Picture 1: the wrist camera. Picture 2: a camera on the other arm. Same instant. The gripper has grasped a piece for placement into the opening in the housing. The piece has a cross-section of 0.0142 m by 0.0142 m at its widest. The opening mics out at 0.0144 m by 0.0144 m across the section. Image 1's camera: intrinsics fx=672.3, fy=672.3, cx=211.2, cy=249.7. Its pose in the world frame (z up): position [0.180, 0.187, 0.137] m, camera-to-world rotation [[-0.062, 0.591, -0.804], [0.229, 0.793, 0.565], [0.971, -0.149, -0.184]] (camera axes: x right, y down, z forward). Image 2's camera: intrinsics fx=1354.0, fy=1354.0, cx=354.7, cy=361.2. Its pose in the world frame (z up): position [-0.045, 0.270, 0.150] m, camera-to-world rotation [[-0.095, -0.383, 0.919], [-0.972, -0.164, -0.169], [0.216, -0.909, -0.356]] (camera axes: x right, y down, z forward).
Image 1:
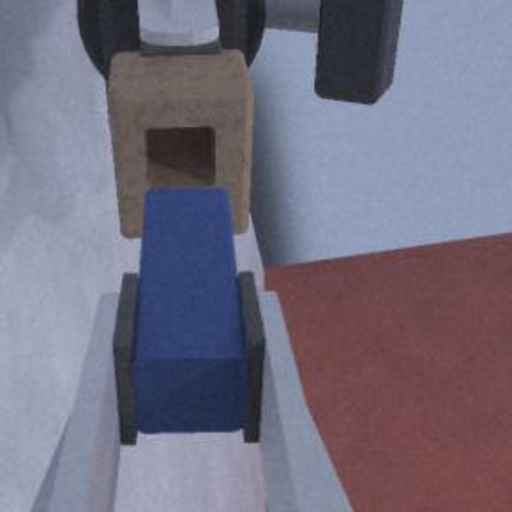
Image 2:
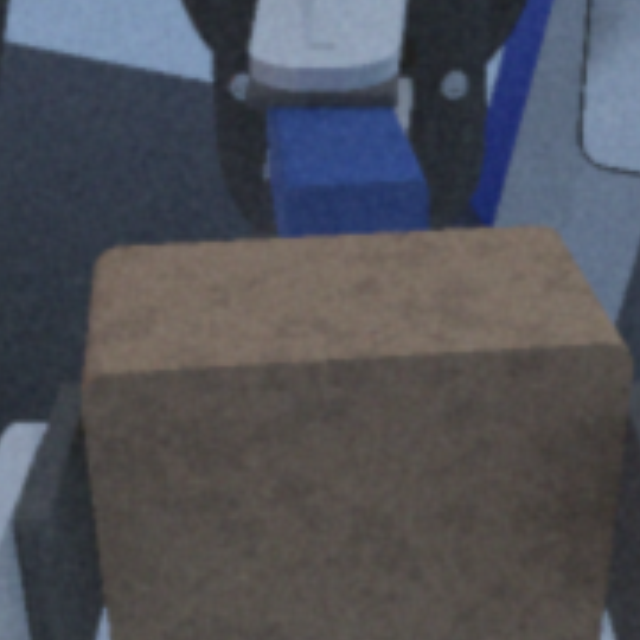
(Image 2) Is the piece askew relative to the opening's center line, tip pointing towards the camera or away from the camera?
towards

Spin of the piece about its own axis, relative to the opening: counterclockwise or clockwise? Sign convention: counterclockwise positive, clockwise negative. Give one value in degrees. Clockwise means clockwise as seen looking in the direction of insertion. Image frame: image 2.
-1

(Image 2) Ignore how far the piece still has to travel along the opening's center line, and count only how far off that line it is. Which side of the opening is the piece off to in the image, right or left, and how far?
Right, 2.2 mm

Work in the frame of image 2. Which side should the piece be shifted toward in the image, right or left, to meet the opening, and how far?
Left, 2.2 mm

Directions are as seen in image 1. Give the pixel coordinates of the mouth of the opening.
(180, 158)

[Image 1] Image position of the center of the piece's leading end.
(187, 222)

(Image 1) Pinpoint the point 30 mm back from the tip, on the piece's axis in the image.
(189, 345)

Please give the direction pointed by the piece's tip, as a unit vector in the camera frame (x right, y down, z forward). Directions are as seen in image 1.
[-0.04, -0.60, 0.80]

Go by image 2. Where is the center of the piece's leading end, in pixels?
(357, 249)

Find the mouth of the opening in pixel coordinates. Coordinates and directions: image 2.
(370, 389)

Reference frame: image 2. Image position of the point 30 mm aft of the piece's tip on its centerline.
(330, 149)

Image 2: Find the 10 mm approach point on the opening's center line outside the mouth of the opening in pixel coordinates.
(355, 331)

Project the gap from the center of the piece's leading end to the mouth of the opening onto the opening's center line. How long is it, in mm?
26.0 mm

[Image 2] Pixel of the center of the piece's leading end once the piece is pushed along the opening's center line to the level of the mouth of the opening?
(395, 383)

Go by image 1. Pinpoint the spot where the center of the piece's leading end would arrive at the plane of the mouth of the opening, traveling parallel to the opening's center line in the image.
(182, 149)
